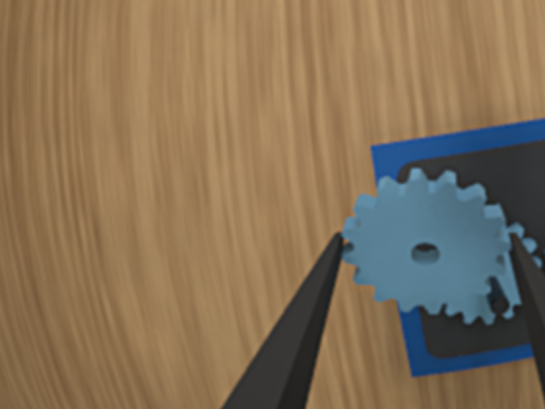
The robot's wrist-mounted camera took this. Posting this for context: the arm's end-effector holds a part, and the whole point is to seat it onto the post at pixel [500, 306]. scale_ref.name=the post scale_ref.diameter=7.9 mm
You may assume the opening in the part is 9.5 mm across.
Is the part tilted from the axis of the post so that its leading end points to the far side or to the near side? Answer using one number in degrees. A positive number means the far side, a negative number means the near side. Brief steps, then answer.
Leading end at [426, 241]
10 mm back along its center line: [425, 259]
If it were straight, that would be at [426, 248]
The difference has a component of 10.9 px to the far side
At about 3.0 px/mm, that's 10.9 / 3.0 = 3.6 mm
Its tail end leans asin(3.6 / 10) = 21° that way, so its leading end points to the near side
Answer: -21
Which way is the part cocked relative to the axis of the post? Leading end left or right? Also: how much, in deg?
Right, 7°
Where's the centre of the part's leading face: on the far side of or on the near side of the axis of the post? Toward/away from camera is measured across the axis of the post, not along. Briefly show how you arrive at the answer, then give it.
Leading end at [426, 241], post at [500, 306]
Gap along the axis ≈ 10.8 mm
Pushed straight on, it lands at [425, 234]
Its miss has a component of 90.2 px to the near side
Scale that way ≈ 2.53 px/mm
Offset = 90.2 / 2.53 = 35.7 mm
Answer: Near side
